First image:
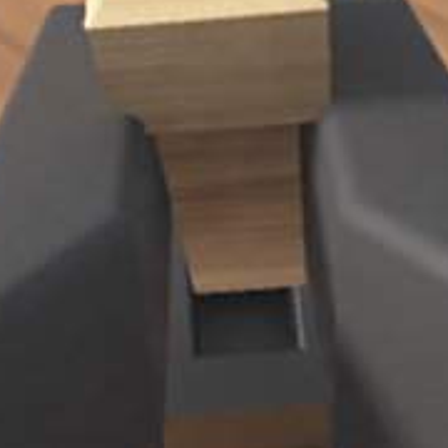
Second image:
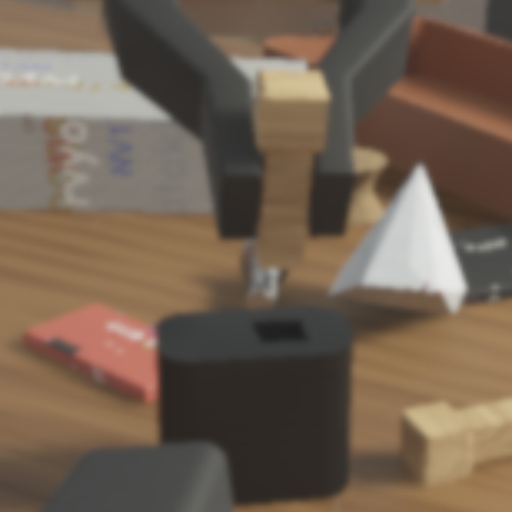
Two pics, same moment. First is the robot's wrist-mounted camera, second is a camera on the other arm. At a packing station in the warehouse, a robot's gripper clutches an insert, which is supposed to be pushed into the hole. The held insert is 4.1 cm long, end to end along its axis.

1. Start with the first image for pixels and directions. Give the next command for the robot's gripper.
Swing the insert's tail end 3° right and 6° closer to the camera, pivoting on its bottom. Shift the insert 0.5 mm left. Then push it straight in.
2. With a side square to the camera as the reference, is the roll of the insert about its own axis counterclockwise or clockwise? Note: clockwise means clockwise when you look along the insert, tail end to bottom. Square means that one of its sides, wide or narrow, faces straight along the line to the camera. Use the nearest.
clockwise
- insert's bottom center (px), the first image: x=247, y=241
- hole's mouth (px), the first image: x=243, y=302
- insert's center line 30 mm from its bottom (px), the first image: x=218, y=36
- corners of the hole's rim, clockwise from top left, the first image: x=189, y=259, x=290, y=250, x=300, y=346, x=195, y=355
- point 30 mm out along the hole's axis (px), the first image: x=238, y=185
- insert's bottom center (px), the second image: x=278, y=258
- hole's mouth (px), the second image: x=280, y=329
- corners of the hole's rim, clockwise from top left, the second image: x=252, y=320, x=300, y=318, x=307, y=339, x=258, y=341
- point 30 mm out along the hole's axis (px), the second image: x=281, y=204
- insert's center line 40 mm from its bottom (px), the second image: x=291, y=86
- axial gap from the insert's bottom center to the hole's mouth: 17.4 mm
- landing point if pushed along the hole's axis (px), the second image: x=277, y=330
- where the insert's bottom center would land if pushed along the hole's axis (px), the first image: x=248, y=300
